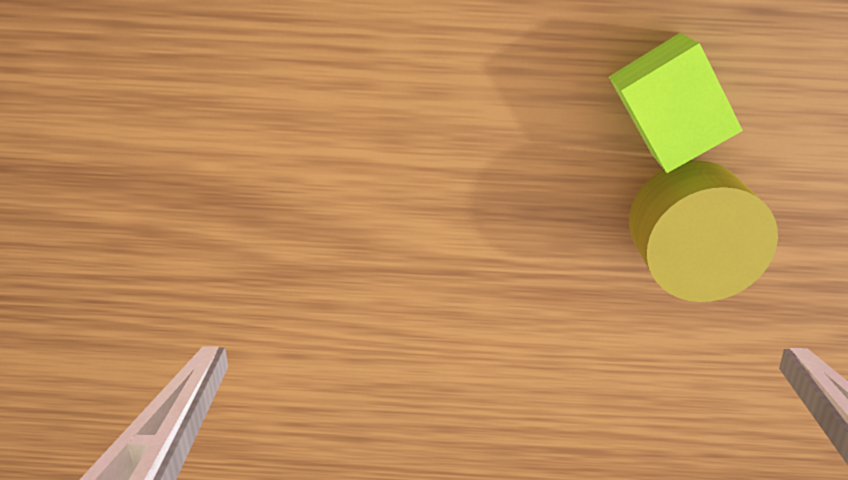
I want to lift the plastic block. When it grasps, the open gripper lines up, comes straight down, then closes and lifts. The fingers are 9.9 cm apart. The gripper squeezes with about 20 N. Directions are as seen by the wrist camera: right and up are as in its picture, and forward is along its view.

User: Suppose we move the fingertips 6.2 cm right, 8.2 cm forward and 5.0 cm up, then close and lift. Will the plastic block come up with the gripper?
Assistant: No
